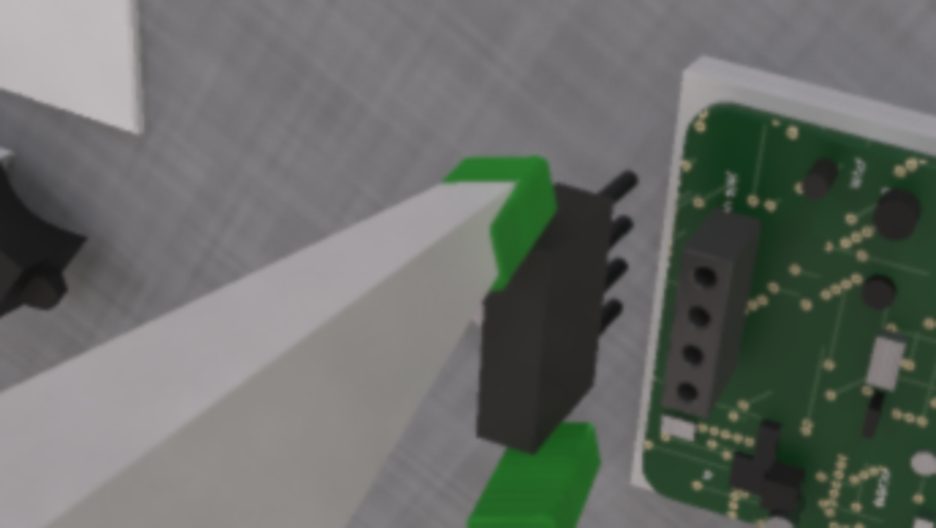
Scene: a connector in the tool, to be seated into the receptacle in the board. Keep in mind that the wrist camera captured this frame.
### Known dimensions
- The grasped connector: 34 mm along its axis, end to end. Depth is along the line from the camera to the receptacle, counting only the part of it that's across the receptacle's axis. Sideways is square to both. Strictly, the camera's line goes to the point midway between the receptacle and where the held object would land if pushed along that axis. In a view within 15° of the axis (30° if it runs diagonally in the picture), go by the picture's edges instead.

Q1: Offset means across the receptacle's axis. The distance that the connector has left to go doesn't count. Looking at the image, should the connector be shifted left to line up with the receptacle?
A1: No

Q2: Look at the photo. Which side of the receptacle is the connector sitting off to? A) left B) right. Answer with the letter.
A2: A

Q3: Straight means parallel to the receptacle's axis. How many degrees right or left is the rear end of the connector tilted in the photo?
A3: 2° left.

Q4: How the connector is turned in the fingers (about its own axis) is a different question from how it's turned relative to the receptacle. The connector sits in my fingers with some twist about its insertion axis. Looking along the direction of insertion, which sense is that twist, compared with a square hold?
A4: Clockwise

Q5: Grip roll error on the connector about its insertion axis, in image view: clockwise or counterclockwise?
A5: clockwise

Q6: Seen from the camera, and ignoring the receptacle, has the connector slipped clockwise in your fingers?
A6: Yes

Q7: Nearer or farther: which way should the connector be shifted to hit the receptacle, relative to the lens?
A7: Farther

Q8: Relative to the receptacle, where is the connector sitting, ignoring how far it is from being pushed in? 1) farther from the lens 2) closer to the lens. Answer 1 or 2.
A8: 2
